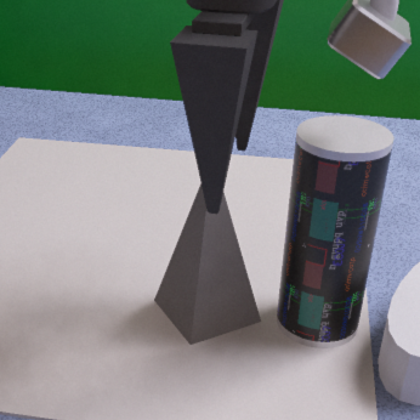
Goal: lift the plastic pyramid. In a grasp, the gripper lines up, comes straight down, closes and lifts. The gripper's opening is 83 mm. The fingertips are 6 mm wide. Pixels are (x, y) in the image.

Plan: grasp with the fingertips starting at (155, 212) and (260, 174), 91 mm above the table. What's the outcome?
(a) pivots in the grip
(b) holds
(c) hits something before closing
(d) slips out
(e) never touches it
b
